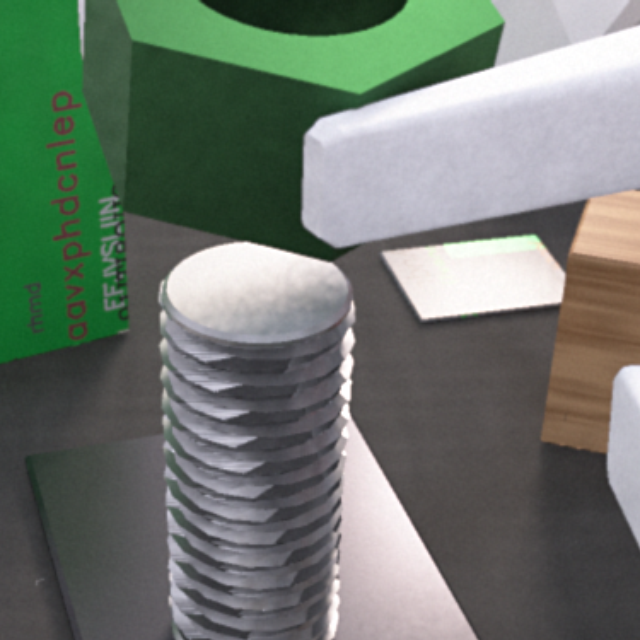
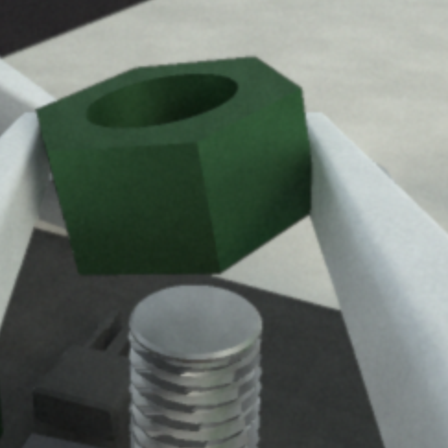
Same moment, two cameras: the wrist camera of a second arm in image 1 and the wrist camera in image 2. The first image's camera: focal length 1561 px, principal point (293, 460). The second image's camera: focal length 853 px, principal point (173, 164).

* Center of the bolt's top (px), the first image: (257, 286)
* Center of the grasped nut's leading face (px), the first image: (271, 139)
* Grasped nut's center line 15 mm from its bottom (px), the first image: (287, 19)
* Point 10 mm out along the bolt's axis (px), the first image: (258, 212)
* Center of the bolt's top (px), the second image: (195, 317)
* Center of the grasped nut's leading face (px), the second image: (184, 215)
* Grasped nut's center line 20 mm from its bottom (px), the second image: (161, 101)
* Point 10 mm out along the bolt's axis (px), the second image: (196, 266)
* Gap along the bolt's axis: 19.9 mm
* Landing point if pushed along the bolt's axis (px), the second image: (183, 318)
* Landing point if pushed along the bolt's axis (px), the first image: (269, 293)
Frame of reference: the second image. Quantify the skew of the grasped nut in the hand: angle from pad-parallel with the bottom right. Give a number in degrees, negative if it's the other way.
10.3
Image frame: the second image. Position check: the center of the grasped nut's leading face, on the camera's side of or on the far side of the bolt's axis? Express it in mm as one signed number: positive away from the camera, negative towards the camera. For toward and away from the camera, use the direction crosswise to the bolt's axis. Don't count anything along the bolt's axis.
-0.4
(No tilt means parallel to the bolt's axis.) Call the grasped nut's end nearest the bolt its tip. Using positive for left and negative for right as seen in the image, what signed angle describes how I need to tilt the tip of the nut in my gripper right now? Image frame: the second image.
10.3°
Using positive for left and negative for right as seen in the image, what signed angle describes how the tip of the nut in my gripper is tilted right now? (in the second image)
-10.3°
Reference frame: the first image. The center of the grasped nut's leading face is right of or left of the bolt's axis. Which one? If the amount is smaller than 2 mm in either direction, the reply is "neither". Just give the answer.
neither
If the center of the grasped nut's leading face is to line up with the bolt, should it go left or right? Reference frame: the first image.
Left
